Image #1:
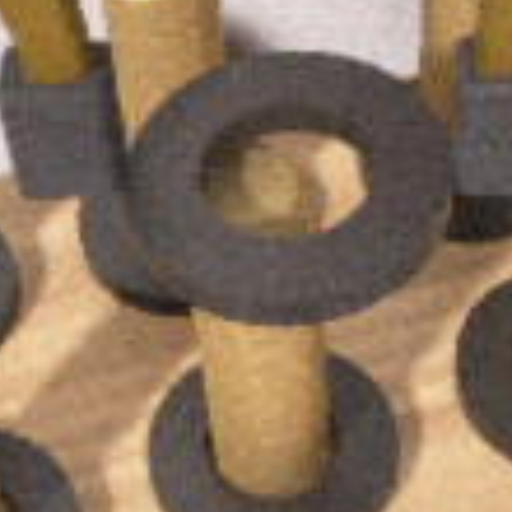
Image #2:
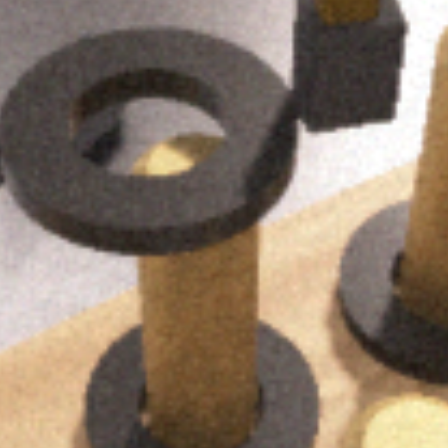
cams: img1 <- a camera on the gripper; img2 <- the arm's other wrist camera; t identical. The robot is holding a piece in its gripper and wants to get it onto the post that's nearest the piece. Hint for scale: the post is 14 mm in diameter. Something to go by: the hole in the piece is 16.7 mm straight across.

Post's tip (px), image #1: (247, 185)
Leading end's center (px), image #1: (290, 196)
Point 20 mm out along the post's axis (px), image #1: (233, 35)
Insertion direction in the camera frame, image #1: [0.00, 0.46, 0.89]
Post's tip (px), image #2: (195, 167)
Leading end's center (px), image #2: (149, 150)
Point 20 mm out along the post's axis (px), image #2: (191, 29)
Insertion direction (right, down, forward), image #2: [0.00, 0.46, 0.89]
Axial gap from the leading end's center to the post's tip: 1 mm
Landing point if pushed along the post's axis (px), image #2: (149, 157)
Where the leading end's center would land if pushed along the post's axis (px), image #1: (290, 204)
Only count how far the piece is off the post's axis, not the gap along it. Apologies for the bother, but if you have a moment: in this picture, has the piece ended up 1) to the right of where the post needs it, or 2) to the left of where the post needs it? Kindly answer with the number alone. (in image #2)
2
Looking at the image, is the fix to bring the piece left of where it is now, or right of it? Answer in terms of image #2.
The fix is to bring it right.
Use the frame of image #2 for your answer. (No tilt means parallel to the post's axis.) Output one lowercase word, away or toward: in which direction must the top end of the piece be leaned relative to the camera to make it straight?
toward
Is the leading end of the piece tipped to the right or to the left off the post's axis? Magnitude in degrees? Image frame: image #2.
Left, 1°
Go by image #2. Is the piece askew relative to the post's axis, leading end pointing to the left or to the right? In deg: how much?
Left, 1°
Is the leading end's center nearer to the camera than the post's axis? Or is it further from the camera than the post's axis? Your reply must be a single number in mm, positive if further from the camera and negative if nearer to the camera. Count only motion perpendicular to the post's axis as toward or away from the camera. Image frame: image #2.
+2
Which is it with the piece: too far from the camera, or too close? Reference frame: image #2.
Too far from the camera, 2 mm.
